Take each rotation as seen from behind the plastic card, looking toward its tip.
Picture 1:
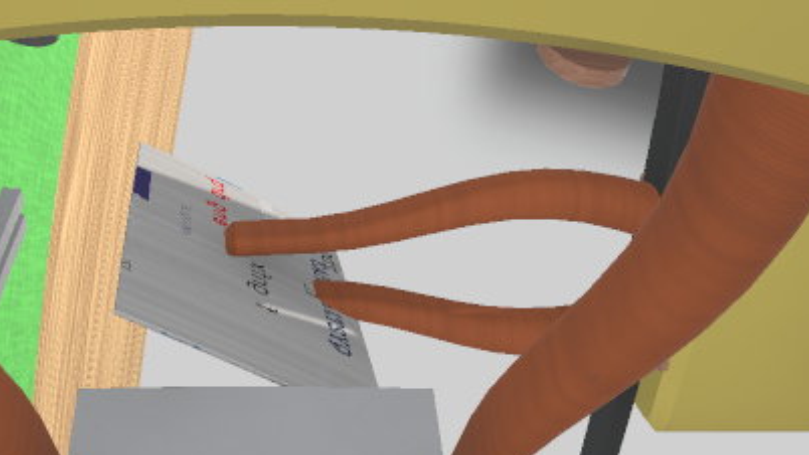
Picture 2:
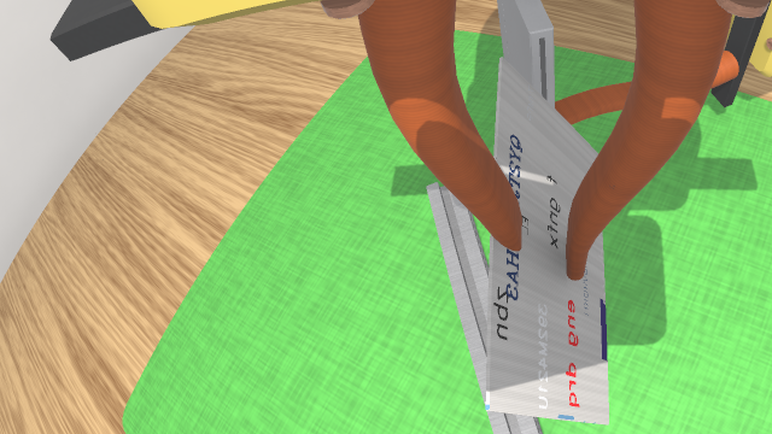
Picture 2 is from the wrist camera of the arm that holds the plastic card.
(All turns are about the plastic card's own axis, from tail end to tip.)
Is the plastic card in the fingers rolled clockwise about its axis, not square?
No
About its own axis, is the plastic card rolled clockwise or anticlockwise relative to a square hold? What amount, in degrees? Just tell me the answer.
Anticlockwise, 31°
